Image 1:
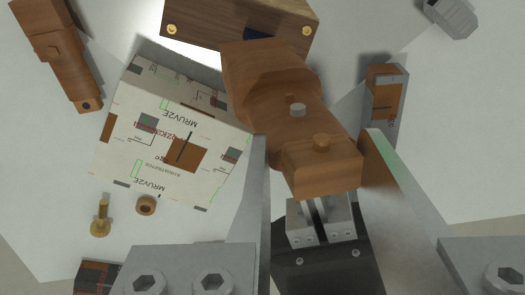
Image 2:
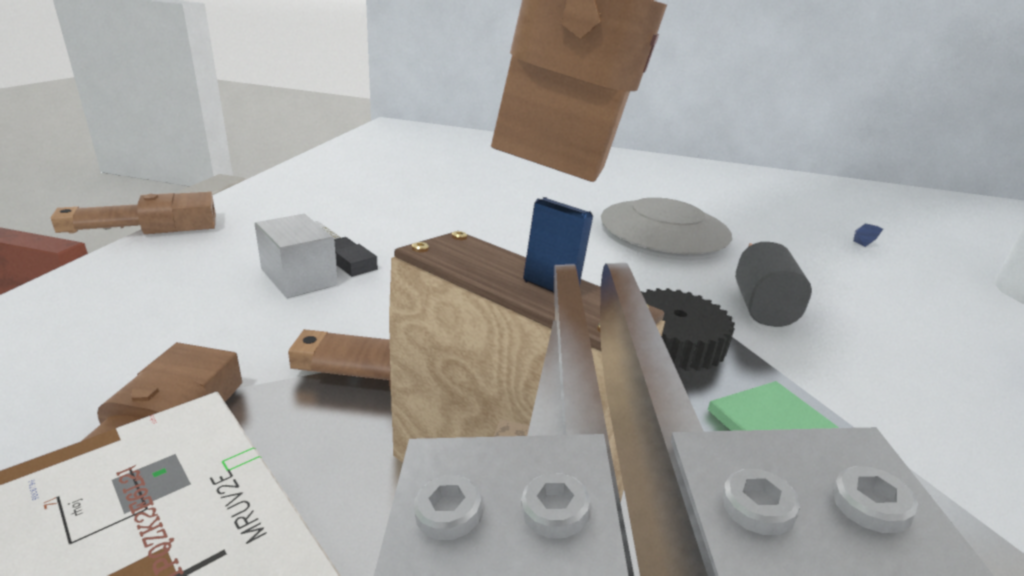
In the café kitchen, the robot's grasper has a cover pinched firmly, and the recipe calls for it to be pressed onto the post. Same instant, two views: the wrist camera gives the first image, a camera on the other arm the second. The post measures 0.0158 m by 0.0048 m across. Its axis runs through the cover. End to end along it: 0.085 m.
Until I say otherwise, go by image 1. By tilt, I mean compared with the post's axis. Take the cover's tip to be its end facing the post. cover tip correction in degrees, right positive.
7.0
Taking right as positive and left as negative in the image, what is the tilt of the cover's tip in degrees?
-7.0°
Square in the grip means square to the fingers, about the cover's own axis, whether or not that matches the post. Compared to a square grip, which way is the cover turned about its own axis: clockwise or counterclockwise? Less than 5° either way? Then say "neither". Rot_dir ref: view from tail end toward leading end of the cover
neither
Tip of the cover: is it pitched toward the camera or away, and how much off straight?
Toward, 5.2°
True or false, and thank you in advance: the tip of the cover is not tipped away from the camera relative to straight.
True
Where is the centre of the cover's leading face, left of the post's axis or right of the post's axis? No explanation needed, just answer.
left
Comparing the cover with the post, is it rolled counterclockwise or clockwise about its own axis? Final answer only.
counterclockwise
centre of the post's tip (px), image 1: (263, 48)
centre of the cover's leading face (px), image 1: (252, 58)
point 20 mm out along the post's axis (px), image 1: (268, 62)
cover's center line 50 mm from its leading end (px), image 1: (286, 112)
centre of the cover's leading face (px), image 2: (548, 157)
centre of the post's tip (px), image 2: (564, 204)
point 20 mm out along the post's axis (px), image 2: (577, 127)
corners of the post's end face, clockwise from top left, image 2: (535, 198), (544, 196), (593, 211), (585, 214)
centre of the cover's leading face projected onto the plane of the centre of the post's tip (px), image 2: (542, 201)
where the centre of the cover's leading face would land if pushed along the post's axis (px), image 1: (250, 51)
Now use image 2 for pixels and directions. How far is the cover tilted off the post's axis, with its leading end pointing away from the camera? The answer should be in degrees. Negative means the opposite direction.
4.7
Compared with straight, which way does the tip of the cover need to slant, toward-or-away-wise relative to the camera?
Toward the camera
